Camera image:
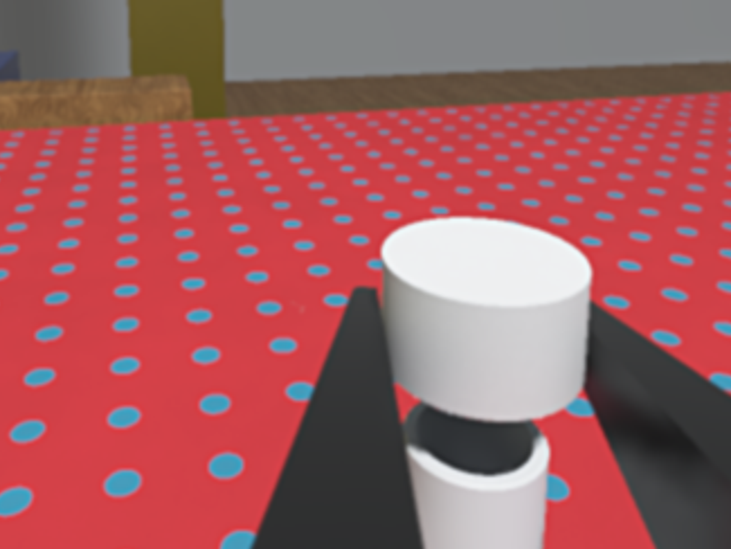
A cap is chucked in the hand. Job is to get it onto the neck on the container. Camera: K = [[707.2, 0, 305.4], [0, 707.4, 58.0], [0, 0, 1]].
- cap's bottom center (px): [478, 358]
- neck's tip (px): [473, 433]
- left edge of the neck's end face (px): [402, 421]
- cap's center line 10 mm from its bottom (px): [482, 279]
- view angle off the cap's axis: 59°
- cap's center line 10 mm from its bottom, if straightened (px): [482, 279]
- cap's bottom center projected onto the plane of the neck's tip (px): [475, 433]
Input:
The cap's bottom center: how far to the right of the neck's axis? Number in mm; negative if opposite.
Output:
0.2
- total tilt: 0°
